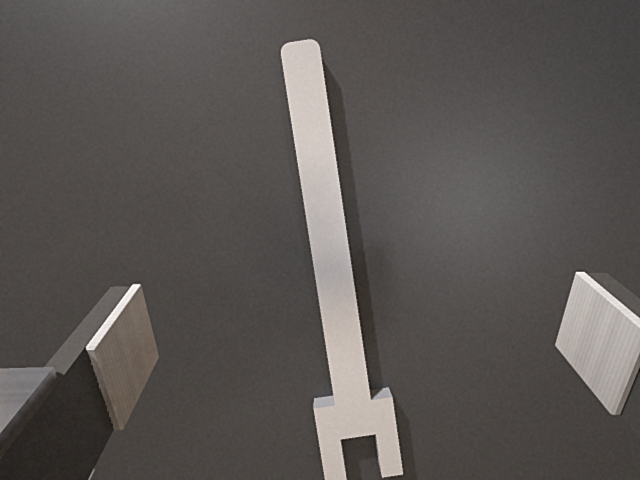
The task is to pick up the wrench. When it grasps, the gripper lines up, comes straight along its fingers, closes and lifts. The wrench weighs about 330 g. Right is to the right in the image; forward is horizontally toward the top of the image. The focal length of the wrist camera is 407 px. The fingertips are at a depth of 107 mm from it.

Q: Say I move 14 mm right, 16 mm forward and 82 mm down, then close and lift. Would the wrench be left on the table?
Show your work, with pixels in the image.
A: Open fingertips: (252, 235) and (489, 229)
Their height above the table: 10 mm
Way in: clear.
The fingers overlap it by 5 mm from their tips.
Width at the pads: 17 mm
Once gripped, the pads press on it about 5° from head-on.
Weight: about 330 g
Center of mass: (335, 290)
The pads can hold that.
Answer: No
